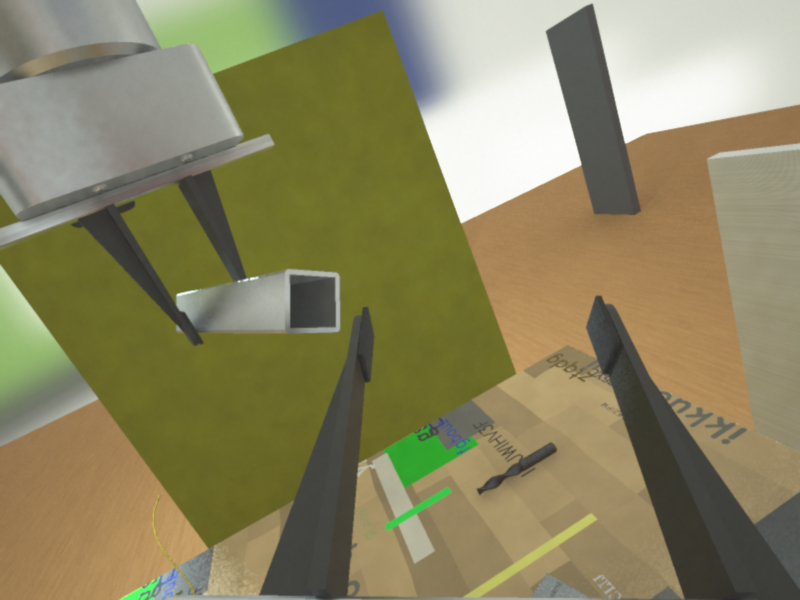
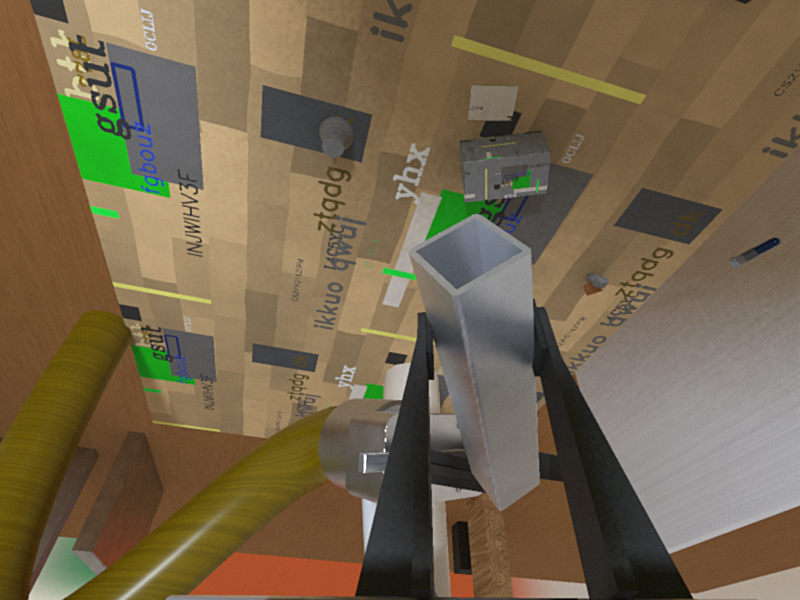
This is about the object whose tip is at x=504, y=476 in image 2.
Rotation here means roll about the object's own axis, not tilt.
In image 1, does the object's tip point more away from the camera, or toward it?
toward
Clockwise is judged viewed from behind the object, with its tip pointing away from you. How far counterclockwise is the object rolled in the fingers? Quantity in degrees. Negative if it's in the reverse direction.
30
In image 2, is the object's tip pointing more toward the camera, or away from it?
away
